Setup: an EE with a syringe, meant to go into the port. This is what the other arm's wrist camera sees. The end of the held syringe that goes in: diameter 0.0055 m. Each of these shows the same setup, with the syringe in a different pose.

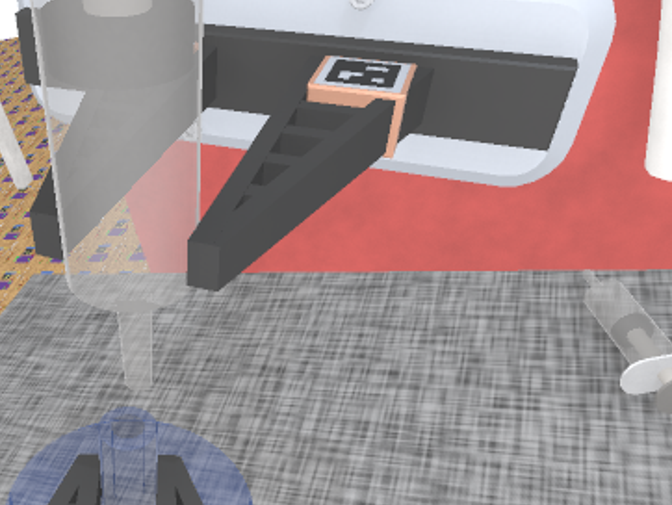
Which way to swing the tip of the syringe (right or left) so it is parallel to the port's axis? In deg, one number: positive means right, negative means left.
-2
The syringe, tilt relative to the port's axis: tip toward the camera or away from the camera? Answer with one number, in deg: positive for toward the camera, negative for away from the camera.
1

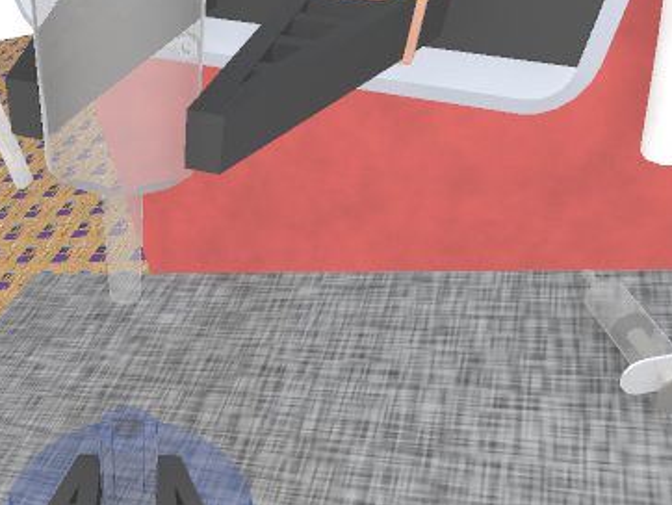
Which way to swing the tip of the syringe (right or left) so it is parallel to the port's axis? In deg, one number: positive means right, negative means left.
0
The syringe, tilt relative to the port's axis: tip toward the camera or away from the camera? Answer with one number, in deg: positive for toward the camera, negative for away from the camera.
0

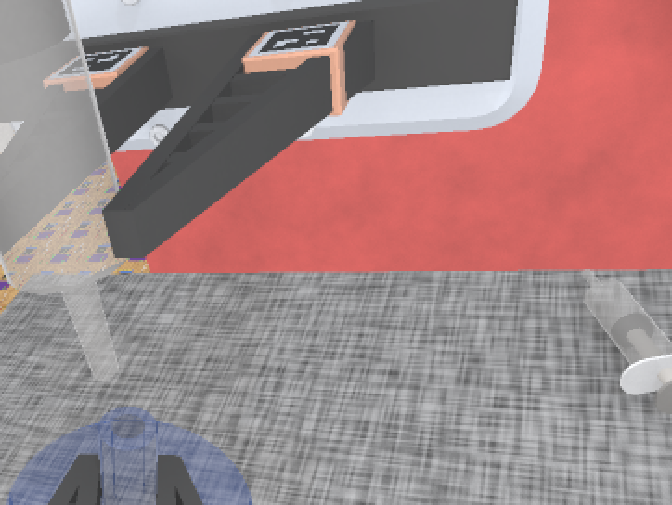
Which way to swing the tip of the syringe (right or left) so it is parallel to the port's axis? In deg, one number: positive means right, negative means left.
-12
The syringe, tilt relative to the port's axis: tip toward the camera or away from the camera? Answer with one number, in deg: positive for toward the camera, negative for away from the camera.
6

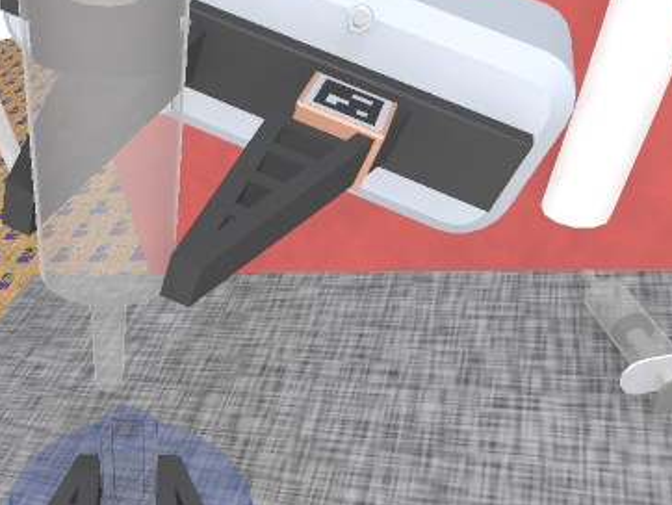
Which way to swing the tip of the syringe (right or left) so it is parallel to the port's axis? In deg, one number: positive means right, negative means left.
1
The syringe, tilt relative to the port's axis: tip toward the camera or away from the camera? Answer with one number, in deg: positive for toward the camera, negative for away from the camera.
3

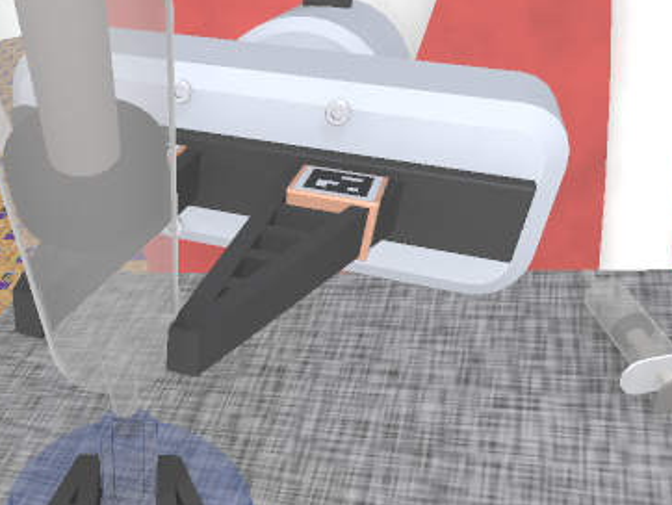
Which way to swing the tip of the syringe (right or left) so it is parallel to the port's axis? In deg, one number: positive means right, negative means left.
-4
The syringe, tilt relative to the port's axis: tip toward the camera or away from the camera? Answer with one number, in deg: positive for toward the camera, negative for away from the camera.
-17

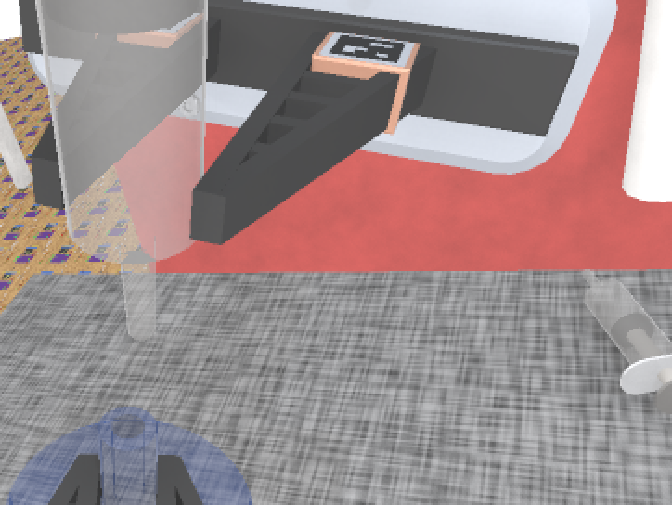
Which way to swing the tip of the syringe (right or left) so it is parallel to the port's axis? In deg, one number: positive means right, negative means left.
-2
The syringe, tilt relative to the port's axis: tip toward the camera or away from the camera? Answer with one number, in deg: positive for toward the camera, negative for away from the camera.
-5
